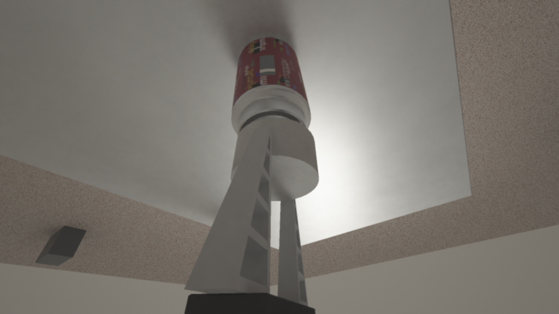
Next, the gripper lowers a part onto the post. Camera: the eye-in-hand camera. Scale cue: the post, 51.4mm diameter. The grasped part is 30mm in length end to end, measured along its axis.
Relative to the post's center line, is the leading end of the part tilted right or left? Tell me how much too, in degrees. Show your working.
Leading end at (275, 146)
20 mm back along its center line: (275, 169)
If it were straight, that would be at (277, 168)
The difference has a component of 2.2 px left
At about 1.52 px/mm, that's 2.2 / 1.52 = 1.4 mm
Its tail end leans asin(1.4 / 20) = 4° that way, so its leading end points right
Answer: 4° right
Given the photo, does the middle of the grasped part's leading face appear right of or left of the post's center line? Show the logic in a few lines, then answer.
Leading end at (275, 146), post at (272, 137)
Gap along the axis ≈ 9.1 mm
Pushed straight on, it lands at (275, 137)
Its miss has a component of 2.8 px right
Scale that way ≈ 1.35 px/mm
Offset = 2.8 / 1.35 = 2.1 mm
Answer: right
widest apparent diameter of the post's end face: 67 px
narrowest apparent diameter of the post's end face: 47 px
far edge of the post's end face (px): (273, 158)
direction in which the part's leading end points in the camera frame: [0.01, -0.80, 0.60]
